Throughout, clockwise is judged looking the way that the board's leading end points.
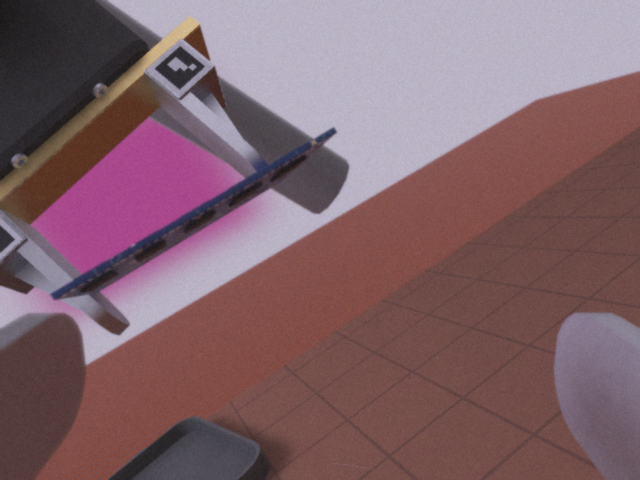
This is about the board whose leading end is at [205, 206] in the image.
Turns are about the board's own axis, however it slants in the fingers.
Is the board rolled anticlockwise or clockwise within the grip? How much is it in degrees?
14° anticlockwise
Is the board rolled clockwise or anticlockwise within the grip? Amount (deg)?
14° anticlockwise
